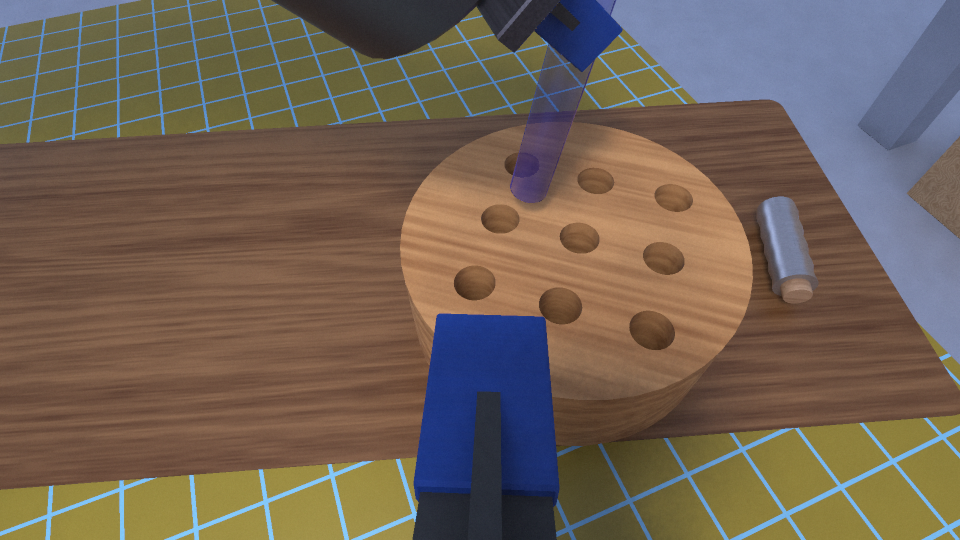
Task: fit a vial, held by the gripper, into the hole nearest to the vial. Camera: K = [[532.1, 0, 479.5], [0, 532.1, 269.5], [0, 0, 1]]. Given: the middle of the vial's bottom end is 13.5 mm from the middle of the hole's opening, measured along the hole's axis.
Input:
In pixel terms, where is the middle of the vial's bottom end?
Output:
(528, 190)
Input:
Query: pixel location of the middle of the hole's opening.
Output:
(500, 218)
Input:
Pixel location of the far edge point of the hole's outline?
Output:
(501, 204)
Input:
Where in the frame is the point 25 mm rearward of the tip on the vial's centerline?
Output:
(541, 146)
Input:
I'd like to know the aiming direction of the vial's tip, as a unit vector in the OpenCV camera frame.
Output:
[-0.14, 0.57, 0.81]
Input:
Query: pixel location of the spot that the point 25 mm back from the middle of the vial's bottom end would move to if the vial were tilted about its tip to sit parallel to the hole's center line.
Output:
(531, 146)
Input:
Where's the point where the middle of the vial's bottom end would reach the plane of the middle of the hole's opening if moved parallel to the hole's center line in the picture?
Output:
(526, 211)
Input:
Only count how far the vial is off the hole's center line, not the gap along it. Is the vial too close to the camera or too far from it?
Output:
Too far
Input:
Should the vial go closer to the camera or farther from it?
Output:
Closer
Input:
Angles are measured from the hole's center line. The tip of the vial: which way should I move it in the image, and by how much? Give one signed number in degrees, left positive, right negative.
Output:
-9°
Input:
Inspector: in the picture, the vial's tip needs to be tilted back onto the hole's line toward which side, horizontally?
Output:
Right
